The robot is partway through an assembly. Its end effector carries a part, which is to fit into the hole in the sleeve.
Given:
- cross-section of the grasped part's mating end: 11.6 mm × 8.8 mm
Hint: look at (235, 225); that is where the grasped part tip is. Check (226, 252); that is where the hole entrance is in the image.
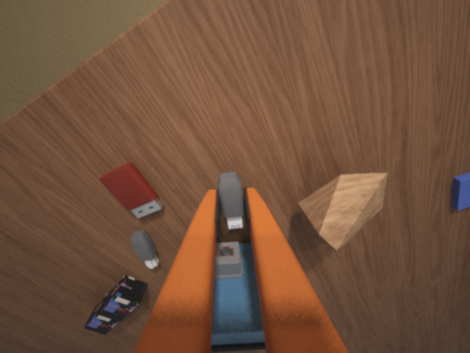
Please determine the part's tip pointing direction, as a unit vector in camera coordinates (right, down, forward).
[0.13, 0.86, 0.49]

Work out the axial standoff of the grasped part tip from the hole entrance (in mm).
28.9 mm

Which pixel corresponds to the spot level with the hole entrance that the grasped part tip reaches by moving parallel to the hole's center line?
(237, 248)

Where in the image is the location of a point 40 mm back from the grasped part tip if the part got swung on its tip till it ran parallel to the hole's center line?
(232, 185)
